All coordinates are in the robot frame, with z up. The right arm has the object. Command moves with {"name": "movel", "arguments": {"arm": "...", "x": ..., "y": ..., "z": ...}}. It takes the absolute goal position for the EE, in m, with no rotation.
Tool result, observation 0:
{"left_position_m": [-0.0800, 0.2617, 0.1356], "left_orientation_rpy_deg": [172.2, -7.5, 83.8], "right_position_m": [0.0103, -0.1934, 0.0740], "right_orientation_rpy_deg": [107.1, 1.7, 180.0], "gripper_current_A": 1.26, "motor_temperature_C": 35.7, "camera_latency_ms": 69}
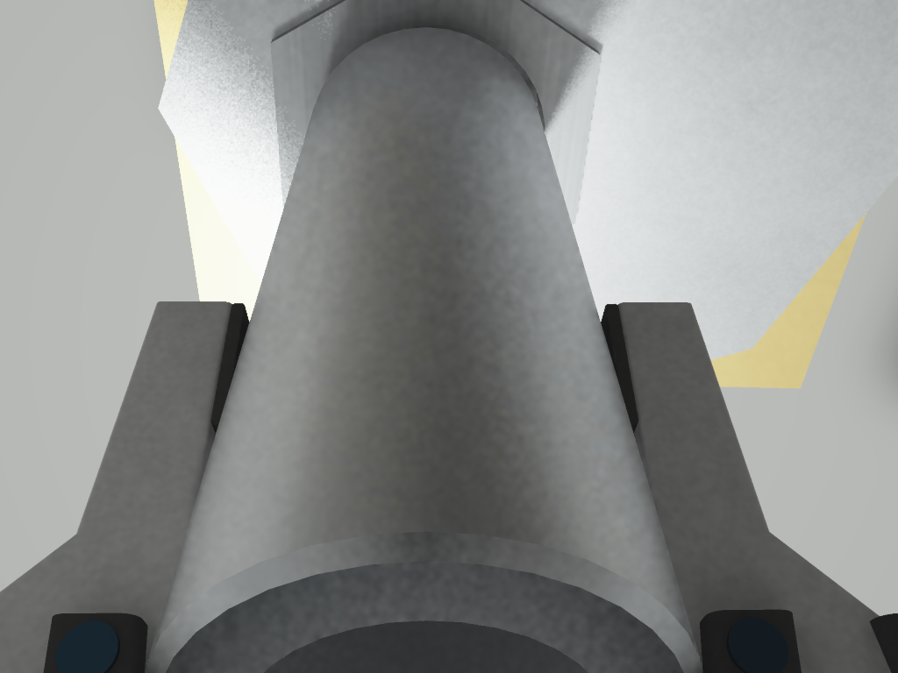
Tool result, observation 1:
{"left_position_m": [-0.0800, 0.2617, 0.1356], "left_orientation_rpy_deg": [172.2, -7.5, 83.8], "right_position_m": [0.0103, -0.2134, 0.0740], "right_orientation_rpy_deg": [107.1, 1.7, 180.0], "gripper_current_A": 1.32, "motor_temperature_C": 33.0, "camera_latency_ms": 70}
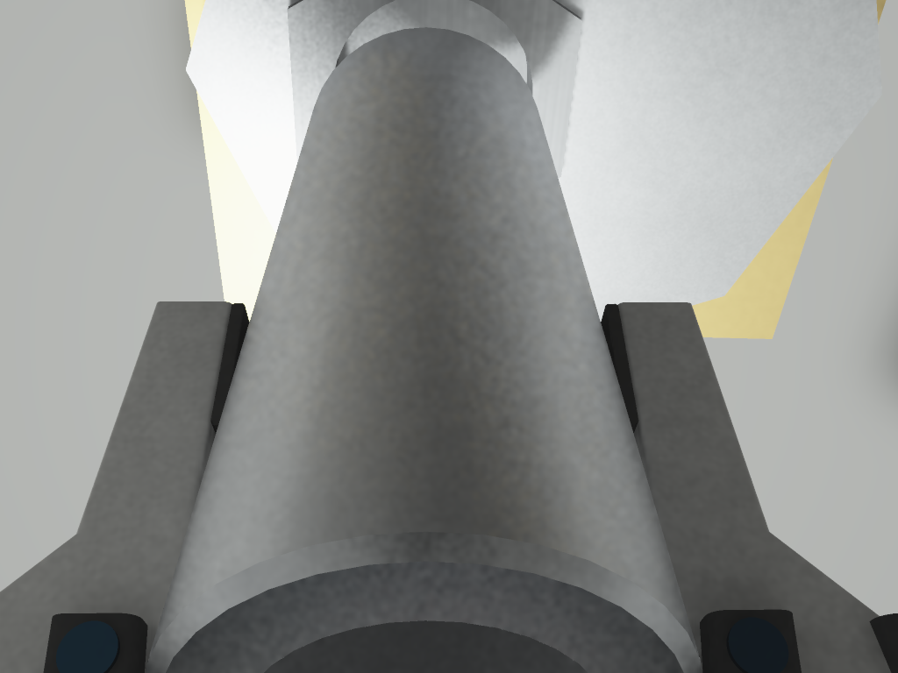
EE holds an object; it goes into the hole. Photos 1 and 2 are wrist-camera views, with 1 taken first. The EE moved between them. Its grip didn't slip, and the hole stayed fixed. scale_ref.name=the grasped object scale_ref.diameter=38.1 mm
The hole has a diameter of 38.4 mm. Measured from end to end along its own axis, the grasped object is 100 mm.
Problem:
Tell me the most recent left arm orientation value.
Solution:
[172.2, -7.5, 83.8]

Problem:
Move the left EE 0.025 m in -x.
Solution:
{"name": "movel", "arguments": {"arm": "left", "x": -0.1050, "y": 0.2617, "z": 0.1356}}
